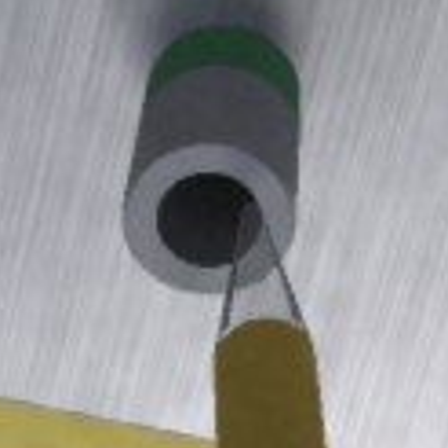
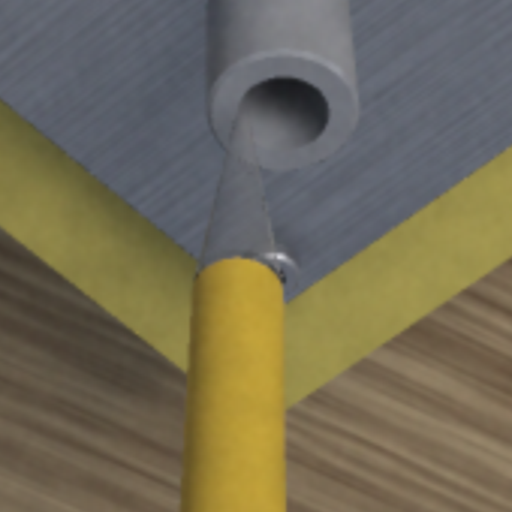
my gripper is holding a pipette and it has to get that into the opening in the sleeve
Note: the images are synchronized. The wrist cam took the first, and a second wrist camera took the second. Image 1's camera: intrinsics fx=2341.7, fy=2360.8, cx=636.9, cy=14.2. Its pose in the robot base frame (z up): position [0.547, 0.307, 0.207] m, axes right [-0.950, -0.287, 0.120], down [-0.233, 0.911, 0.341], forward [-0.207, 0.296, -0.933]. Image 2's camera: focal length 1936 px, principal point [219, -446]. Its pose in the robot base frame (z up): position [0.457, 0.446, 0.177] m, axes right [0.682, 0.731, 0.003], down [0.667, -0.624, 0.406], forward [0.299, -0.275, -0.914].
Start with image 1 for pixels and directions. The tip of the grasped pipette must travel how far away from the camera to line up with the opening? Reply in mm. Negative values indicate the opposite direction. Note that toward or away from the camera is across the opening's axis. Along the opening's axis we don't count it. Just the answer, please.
1.8
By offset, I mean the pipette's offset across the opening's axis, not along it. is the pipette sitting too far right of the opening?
yes
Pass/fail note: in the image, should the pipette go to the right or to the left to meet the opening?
To the left
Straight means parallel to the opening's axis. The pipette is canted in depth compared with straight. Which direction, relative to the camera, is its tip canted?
Toward the camera
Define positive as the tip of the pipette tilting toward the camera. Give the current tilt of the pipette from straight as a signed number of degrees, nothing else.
3
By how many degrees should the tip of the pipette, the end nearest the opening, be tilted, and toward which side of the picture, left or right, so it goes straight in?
4° to the right
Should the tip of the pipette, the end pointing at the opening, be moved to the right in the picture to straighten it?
Yes
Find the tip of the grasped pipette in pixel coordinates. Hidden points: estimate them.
[251, 209]
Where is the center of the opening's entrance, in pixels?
[209, 220]
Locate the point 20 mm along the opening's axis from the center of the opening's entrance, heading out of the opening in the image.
[193, 353]
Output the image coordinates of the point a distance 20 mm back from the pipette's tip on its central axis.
[264, 358]
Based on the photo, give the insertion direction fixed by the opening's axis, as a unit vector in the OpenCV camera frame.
[-0.12, -0.34, 0.93]
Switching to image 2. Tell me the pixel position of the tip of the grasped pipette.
[241, 121]
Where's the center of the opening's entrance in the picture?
[283, 113]
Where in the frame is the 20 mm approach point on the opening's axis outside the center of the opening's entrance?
[292, 301]
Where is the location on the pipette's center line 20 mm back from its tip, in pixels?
[237, 291]
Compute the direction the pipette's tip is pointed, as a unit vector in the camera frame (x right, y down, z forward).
[0.02, -0.32, 0.95]
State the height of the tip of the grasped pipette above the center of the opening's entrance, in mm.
1.5
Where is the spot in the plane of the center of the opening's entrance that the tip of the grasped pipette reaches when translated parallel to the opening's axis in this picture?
[241, 109]
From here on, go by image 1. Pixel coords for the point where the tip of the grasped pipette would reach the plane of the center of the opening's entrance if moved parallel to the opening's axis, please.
[252, 201]
